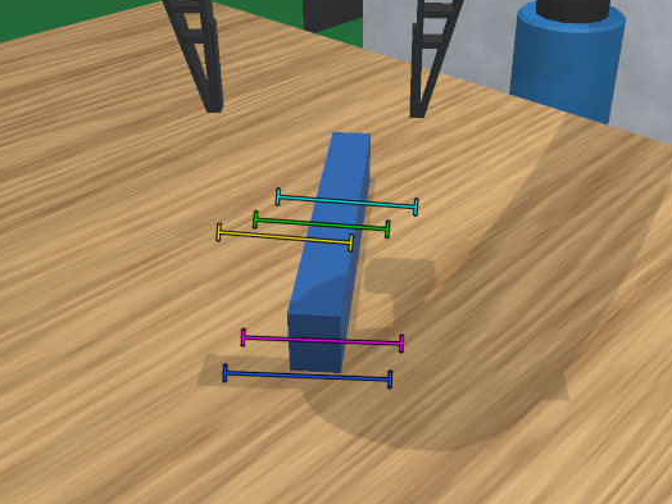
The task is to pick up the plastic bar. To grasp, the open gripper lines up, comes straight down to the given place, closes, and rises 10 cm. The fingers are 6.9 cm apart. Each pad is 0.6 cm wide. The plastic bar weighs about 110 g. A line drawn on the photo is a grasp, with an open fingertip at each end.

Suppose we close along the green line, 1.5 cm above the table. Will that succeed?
Yes.
